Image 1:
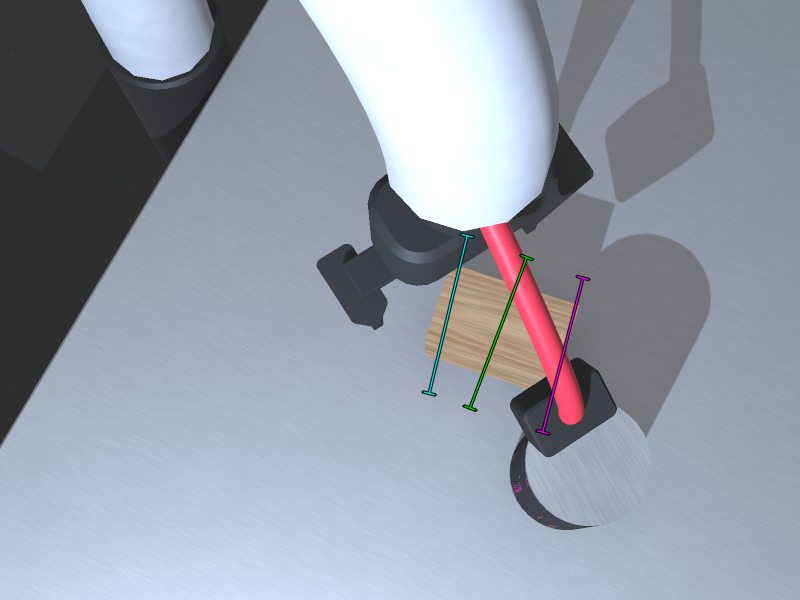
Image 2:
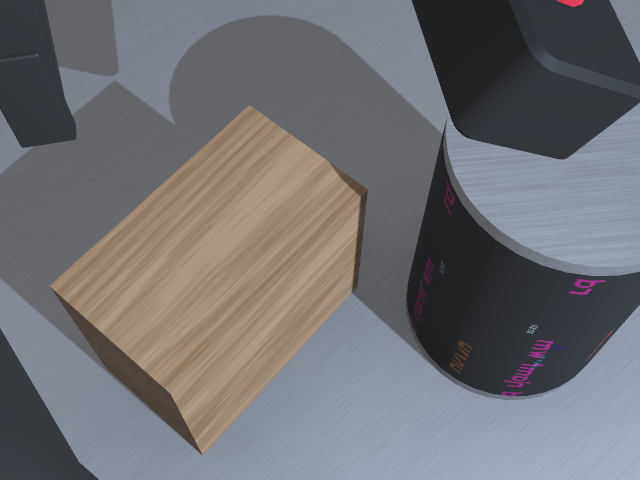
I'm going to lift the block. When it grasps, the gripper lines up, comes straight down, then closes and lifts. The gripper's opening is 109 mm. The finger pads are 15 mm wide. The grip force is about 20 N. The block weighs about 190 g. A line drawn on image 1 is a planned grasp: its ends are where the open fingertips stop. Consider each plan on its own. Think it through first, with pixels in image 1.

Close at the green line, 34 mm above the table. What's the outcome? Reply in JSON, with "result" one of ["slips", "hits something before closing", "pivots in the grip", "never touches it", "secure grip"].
Open fingertips: [469, 408] and [526, 257]
Way in: clear.
The fingers overlap it by 38 mm from their tips.
Width at the pads: 50 mm
Once gripped, the pads press on it head-on.
Weight: about 190 g
Center of mass: [498, 331], 1 mm horizontally from the middle of where it's gripped
The pads can hold that.
Answer: {"result": "secure grip"}

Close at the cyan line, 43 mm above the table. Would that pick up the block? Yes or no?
Open fingertips: [429, 393] and [467, 235]
Way in: clear.
The fingers overlap it by 29 mm from their tips.
Width at the pads: 50 mm
Once gripped, the pads press on it head-on.
Weight: about 190 g
Center of mass: [498, 331], 37 mm horizontally from the middle of where it's gripped
The pads can hold that.
Answer: Yes
